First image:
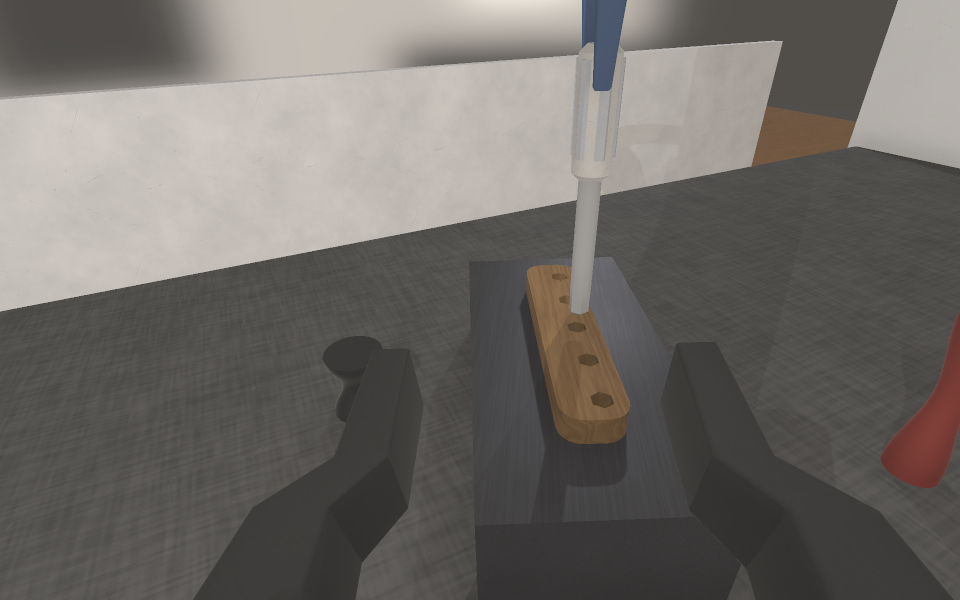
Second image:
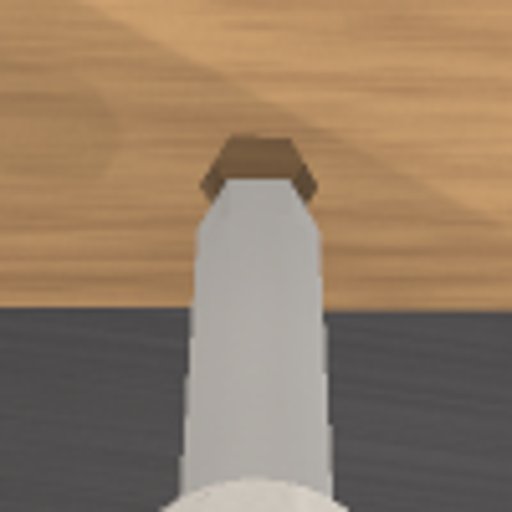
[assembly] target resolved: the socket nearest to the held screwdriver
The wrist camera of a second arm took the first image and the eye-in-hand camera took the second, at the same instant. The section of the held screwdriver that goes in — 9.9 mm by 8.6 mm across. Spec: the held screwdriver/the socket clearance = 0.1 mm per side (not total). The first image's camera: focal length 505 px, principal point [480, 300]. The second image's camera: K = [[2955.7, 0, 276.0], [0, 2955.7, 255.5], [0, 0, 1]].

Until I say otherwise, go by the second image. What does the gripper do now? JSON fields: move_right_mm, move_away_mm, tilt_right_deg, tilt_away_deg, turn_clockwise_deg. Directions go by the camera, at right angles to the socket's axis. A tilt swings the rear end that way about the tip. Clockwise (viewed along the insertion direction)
{"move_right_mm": 0.0, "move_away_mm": -0.1, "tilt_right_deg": 0, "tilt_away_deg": 0, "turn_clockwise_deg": 0}
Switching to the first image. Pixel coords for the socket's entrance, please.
[576, 327]
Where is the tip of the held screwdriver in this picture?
[578, 310]
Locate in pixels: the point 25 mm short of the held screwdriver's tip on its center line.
[582, 265]
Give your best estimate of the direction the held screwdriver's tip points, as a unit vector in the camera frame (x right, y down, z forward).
[0.02, 0.86, 0.51]
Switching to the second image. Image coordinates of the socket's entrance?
[259, 186]
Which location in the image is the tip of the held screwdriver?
[258, 226]
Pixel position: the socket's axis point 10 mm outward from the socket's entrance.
[258, 224]
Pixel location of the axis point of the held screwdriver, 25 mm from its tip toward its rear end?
[257, 337]
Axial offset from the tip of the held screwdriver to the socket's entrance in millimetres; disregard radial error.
10.2 mm
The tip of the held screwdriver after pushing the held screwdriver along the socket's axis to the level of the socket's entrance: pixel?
[258, 187]
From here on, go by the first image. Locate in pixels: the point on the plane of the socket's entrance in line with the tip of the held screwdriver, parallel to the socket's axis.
[577, 327]
